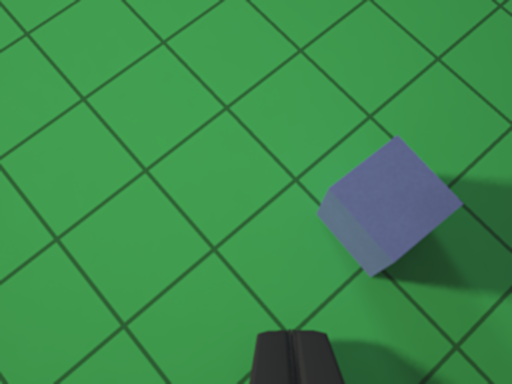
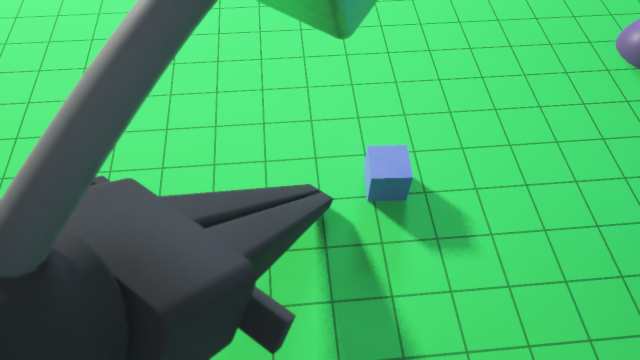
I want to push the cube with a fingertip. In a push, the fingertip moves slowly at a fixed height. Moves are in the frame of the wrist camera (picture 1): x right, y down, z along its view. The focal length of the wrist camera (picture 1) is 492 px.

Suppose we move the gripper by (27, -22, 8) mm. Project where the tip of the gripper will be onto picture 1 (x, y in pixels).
(397, 236)

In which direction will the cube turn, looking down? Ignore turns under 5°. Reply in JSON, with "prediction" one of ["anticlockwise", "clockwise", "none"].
{"prediction": "anticlockwise"}
